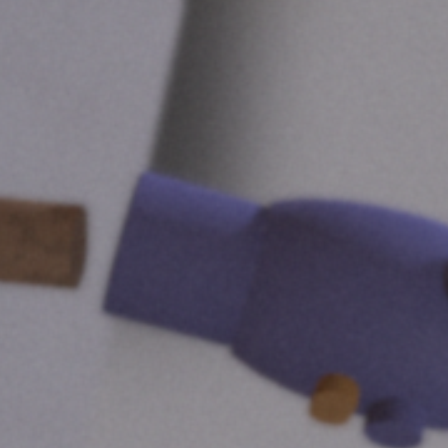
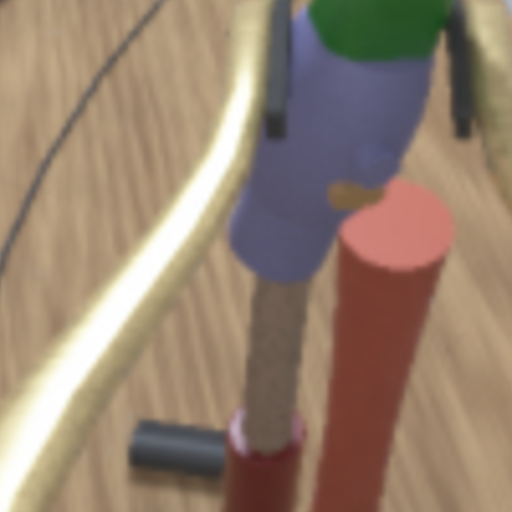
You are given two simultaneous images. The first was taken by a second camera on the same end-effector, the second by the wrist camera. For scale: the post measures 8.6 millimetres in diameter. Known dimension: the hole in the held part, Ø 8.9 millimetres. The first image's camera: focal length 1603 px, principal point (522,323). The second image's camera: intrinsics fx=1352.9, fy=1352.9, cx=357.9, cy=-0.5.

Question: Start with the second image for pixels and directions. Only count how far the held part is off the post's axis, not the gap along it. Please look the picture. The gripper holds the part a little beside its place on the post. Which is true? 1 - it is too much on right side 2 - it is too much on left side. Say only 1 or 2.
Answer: 2

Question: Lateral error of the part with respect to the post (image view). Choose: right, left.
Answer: Left

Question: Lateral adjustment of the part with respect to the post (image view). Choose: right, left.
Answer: Right

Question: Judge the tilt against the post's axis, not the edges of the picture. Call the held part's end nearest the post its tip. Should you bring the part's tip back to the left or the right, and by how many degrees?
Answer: The right, 12°

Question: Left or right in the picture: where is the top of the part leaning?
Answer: Right
